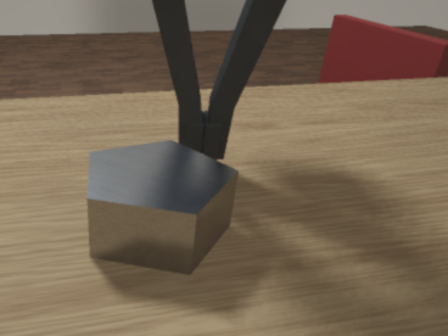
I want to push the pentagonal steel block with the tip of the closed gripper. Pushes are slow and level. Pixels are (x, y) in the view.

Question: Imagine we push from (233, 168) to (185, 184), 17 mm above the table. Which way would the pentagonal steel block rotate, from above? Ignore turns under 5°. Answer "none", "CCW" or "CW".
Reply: none
